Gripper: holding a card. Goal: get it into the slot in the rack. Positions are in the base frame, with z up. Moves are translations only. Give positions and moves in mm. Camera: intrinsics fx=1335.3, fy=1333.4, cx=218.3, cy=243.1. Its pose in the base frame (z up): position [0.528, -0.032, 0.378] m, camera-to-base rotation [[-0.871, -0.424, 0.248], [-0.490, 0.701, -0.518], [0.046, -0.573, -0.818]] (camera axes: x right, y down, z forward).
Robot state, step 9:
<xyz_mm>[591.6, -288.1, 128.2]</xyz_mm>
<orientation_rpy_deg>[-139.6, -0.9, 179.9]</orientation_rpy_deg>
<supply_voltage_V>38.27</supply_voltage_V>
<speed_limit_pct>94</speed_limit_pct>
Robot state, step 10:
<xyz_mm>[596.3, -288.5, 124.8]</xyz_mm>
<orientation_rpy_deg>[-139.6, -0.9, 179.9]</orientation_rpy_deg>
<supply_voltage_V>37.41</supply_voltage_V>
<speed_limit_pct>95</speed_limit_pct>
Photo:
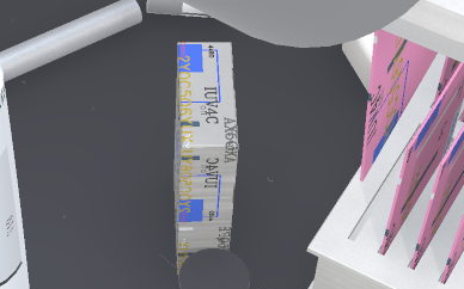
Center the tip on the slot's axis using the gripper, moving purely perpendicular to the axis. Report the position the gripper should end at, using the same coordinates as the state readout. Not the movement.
[596.7, -293.6, 124.8]
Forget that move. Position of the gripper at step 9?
[591.6, -288.1, 128.2]
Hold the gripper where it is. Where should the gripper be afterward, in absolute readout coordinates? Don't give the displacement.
[596.3, -288.5, 124.8]
